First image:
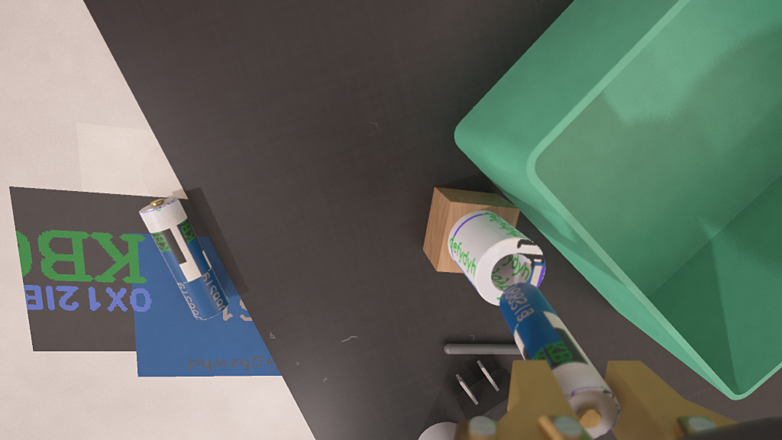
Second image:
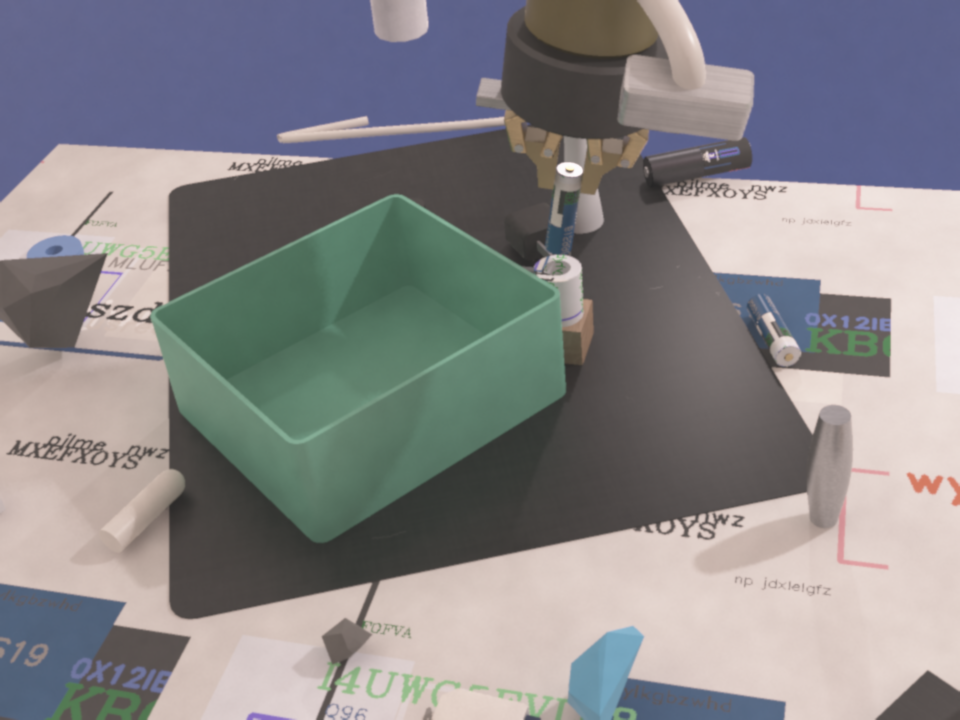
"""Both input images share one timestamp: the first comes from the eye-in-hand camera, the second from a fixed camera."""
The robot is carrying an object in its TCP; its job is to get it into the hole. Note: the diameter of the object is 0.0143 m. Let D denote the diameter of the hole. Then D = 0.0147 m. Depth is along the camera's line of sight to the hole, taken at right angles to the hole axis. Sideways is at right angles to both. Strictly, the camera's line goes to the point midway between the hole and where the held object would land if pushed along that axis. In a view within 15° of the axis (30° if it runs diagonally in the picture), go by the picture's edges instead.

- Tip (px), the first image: [520, 301]
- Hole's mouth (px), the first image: [511, 273]
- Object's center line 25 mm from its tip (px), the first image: [547, 346]
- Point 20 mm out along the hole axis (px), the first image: [540, 302]
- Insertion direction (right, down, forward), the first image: [-0.18, -0.32, 0.93]
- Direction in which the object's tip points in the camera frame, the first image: [-0.01, -0.32, 0.95]
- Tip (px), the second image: [558, 248]
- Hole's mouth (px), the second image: [557, 267]
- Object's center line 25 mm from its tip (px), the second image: [563, 209]
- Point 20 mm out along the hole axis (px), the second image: [555, 237]
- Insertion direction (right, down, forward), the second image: [0.09, 0.78, 0.62]
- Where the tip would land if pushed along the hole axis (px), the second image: [558, 261]
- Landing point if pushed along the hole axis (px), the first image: [508, 288]

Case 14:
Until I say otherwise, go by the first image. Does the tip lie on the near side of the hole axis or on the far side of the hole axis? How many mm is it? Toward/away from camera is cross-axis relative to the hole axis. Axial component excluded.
4.1 mm to the far side

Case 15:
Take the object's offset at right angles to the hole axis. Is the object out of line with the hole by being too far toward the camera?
No

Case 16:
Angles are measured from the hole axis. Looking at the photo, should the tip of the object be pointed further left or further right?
It should be pointed further left.

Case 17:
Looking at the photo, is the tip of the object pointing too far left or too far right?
It's pointing too far right.

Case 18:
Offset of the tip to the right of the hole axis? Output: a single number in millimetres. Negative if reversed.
-4.3

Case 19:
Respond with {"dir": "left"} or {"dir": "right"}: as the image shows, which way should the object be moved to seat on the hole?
{"dir": "right"}

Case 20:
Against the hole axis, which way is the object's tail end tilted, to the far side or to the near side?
Near side
